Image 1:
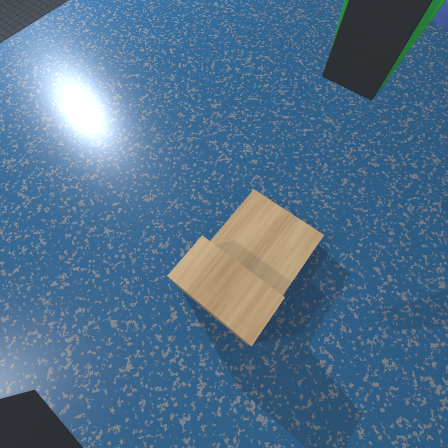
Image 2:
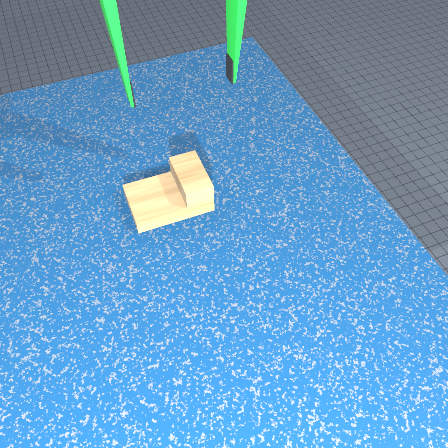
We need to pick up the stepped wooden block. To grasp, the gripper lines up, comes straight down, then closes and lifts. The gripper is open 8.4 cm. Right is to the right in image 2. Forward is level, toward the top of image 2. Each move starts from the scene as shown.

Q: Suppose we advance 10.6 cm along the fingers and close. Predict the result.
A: It's held firmly, and lifts cleanly.

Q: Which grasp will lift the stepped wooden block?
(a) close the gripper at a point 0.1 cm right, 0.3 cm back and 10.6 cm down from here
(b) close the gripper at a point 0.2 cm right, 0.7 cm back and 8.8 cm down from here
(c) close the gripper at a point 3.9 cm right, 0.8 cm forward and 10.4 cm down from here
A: (a)

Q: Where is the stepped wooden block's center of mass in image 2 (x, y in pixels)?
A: (175, 191)

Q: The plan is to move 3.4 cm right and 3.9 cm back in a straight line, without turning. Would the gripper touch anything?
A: No

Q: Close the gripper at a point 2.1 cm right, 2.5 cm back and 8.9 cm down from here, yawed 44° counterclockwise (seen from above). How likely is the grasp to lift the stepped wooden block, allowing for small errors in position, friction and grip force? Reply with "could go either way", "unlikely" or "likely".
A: unlikely

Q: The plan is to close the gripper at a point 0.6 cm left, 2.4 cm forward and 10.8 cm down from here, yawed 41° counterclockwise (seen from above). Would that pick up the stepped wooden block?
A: No.

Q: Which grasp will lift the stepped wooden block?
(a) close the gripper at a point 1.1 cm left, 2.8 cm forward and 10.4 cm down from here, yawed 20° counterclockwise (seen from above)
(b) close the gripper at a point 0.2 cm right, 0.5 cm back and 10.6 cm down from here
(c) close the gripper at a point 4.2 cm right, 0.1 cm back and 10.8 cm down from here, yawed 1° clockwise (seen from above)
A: (b)

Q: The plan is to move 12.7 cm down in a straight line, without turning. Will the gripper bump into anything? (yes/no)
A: yes

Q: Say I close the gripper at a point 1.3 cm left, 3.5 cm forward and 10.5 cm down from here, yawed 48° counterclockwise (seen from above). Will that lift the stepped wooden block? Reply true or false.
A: false

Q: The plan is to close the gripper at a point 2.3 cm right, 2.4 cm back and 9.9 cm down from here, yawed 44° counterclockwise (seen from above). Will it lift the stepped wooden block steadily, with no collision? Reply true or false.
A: false
